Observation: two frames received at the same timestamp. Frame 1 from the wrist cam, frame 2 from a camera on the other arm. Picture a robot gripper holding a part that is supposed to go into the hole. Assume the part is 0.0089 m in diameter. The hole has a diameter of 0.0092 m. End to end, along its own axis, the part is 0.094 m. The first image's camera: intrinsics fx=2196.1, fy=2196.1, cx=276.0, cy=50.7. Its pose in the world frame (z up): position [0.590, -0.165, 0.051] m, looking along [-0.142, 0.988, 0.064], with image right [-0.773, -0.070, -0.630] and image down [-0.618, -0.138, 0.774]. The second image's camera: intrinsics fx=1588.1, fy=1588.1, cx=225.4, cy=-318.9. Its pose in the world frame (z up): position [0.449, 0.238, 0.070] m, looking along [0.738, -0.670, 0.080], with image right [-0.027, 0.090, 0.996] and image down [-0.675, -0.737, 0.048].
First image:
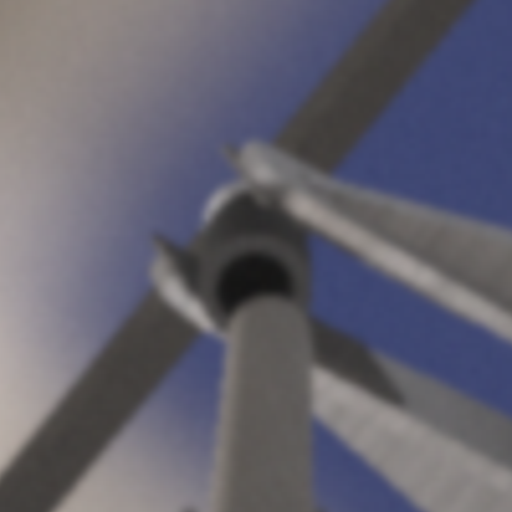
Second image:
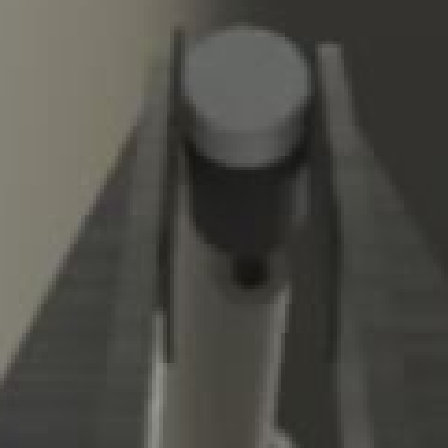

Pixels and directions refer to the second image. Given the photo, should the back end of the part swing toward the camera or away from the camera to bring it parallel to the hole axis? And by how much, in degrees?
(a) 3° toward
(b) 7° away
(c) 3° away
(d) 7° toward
a
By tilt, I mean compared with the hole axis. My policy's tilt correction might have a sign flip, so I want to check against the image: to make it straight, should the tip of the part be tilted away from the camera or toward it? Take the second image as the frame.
The tip should be tilted away from the camera.
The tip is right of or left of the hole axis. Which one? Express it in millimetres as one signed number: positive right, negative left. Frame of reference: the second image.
0
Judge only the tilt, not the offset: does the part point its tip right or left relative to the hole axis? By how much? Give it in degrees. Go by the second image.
right, 2°
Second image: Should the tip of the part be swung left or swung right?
It should be swung left.
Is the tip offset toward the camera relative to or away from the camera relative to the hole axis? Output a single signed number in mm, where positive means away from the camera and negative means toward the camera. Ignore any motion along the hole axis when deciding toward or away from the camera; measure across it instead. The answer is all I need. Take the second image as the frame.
-2
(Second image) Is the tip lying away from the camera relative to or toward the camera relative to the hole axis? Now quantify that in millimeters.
toward, 2 mm
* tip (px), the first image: (269, 337)
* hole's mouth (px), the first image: (255, 289)
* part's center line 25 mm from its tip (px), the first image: (266, 410)
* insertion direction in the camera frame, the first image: [0.00, -0.22, 0.98]
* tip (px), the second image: (250, 269)
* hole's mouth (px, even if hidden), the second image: (246, 202)
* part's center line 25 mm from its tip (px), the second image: (243, 357)
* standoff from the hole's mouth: 11 mm
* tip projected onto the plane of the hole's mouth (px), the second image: (250, 222)
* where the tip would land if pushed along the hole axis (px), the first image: (269, 304)
